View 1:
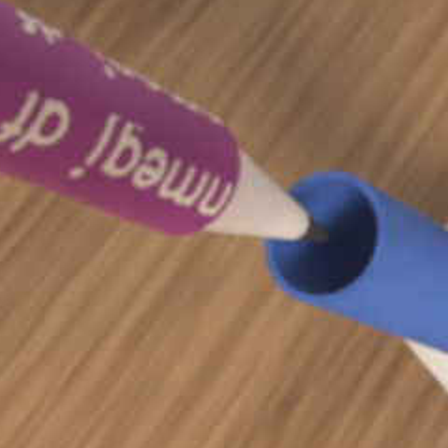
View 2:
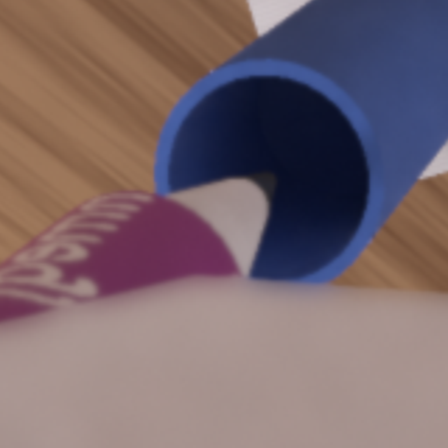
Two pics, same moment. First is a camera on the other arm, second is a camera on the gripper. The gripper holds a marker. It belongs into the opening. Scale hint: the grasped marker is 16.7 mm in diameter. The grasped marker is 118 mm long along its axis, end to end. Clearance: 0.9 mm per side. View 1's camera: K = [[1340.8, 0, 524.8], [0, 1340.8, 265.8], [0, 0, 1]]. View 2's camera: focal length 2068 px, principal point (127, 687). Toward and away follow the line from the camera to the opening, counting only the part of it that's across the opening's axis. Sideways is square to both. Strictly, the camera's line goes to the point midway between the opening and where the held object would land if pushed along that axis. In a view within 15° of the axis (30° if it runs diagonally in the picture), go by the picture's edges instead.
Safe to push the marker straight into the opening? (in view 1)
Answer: Yes. It's lined up and straight, so slide it straight in.
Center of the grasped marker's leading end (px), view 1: (323, 236)
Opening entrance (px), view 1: (324, 236)
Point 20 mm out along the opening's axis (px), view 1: (256, 205)
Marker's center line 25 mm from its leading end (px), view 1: (237, 197)
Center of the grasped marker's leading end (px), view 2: (267, 181)
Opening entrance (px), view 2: (267, 181)
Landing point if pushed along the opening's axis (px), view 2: (267, 181)
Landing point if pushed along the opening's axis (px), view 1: (324, 236)
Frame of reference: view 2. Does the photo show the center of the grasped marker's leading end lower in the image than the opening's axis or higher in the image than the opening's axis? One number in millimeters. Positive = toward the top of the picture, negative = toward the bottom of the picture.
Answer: 0
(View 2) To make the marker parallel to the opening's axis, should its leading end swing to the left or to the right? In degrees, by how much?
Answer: 0°
